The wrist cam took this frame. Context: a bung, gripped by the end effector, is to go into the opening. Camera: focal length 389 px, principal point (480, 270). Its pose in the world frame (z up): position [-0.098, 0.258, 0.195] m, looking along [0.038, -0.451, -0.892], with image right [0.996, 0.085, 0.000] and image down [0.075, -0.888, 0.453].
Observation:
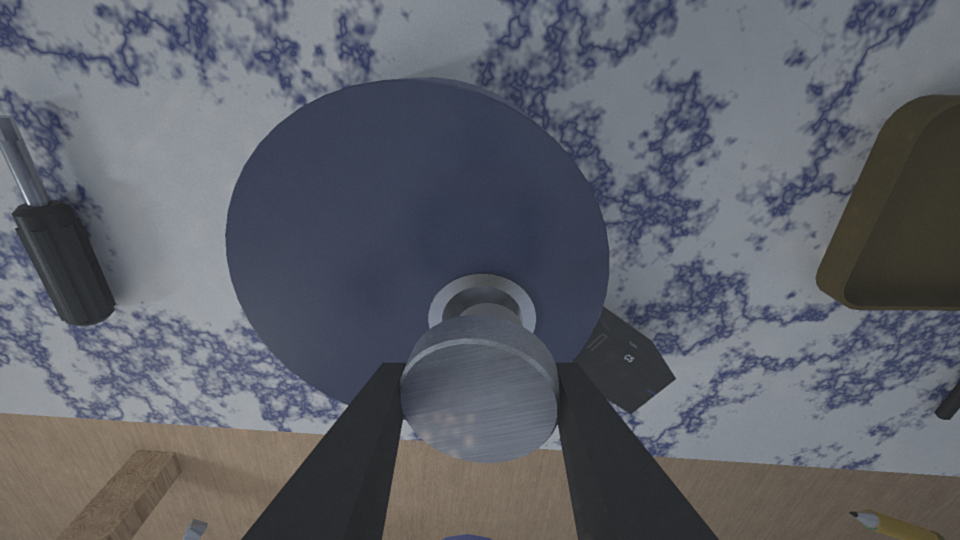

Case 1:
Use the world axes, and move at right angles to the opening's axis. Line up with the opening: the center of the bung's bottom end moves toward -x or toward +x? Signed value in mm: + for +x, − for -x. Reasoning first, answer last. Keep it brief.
Move to the right ≈ -2.8 mm, along [0.99, 0.11, 0.00]
Move away from the viewer ≈ 6.5 mm, along [0.11, -0.99, 0.00]
x: -2.8 × 0.99 + 6.5 × 0.11 = -2.1 mm
Answer: -2.1

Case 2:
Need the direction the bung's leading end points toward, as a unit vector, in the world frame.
[0.12, -0.01, -0.99]

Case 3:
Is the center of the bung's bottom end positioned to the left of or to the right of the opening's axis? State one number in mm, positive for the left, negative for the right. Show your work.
Leading end at (489, 333), opening at (482, 321)
Gap along the axis ≈ 17.2 mm
Pushed straight in, it lands at (488, 308)
Its miss has a component of 6.7 px to the right
Scale that way ≈ 2.43 px/mm
Offset = 6.7 / 2.43 = 2.8 mm
Answer: -2.8

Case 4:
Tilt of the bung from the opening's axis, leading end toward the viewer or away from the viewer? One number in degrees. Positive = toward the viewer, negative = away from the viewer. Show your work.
Leading end at (489, 333)
30 mm back along its center line: (480, 391)
If it were straight, that would be at (491, 393)
The difference has a component of 1.7 px toward the viewer
At about 2.5 px/mm, that's 1.7 / 2.5 = 0.7 mm
Its back end leans asin(0.7 / 30) = 1° that way, so its leading end points away from the viewer
Answer: -1

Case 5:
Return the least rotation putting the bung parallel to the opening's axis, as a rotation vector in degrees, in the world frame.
[1, 7, 0]

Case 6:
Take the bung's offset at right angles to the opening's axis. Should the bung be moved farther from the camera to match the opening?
Yes

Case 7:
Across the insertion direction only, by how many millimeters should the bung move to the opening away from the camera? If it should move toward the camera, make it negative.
+6.5 mm

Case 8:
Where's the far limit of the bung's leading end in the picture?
(489, 361)

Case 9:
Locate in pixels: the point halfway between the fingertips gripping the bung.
(479, 374)

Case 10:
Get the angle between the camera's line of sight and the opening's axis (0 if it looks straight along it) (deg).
34
